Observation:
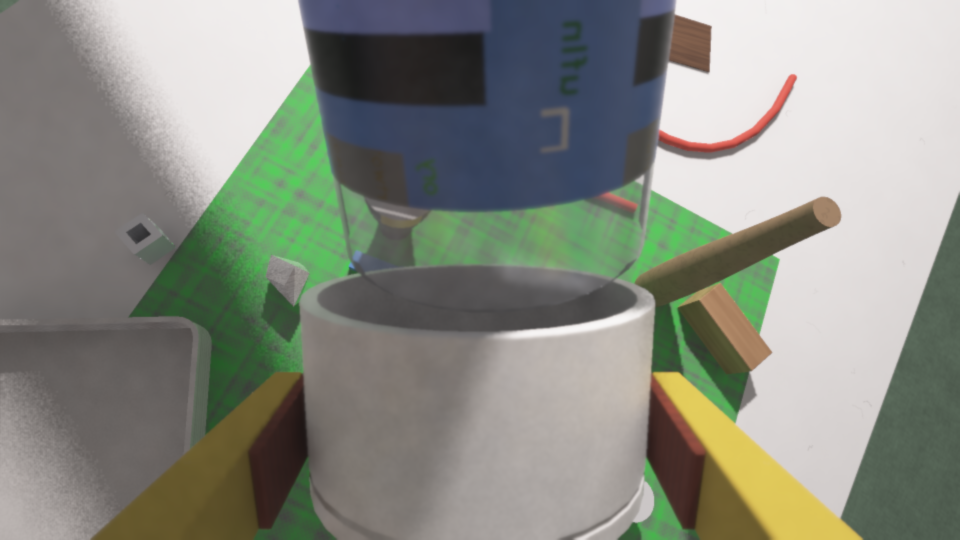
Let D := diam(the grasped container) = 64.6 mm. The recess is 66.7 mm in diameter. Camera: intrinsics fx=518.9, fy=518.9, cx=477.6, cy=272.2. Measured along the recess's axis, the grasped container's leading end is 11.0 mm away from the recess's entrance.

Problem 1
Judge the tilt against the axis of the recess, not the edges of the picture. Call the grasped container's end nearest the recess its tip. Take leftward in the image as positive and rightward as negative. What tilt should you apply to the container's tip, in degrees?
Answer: 2°
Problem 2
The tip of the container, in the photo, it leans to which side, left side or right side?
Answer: right
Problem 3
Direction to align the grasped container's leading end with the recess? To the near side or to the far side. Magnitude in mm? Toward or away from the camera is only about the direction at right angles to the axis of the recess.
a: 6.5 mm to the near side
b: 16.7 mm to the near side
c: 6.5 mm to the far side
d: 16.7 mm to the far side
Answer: a
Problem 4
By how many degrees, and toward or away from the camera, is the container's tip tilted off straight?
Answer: 21 degrees, away from the camera.
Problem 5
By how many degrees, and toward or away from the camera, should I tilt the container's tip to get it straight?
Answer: 21 degrees, toward the camera.
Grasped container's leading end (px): (493, 235)
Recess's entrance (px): (477, 289)
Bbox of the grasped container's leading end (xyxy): [358, 186, 631, 312]
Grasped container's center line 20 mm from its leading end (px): (491, 148)
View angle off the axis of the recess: 79 degrees
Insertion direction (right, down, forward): [0.00, 0.99, 0.17]
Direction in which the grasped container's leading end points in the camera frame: [0.04, 0.86, 0.51]
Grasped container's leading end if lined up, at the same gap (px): (477, 238)
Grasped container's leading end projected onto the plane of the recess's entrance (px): (493, 283)
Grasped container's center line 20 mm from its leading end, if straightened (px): (494, 144)
